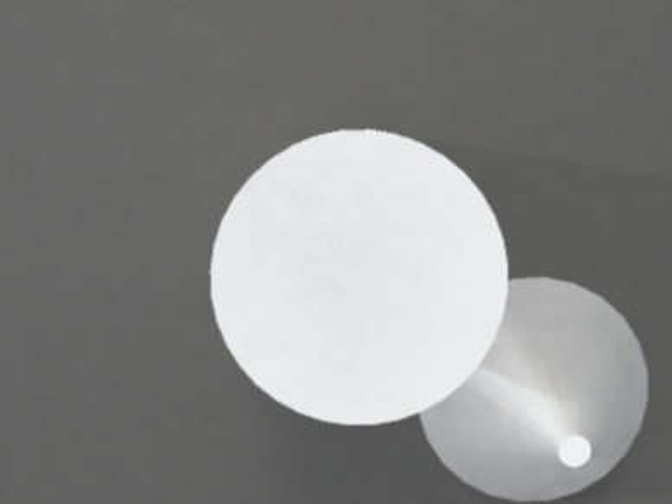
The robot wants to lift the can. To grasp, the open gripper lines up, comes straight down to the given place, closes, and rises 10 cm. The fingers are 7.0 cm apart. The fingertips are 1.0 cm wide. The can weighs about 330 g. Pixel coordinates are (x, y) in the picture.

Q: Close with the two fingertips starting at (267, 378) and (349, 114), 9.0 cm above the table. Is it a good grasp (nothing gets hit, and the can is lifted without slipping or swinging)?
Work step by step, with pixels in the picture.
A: Way in: clear.
The fingers overlap it by 3.2 cm from their tips.
Width at the pads: 6.3 cm
Once gripped, the pads press on it about 5° from head-on.
Weight: about 330 g
Center of mass: (356, 250), 1.3 cm horizontally from the middle of where it's gripped
The pads can hold that.
Answer: Yes
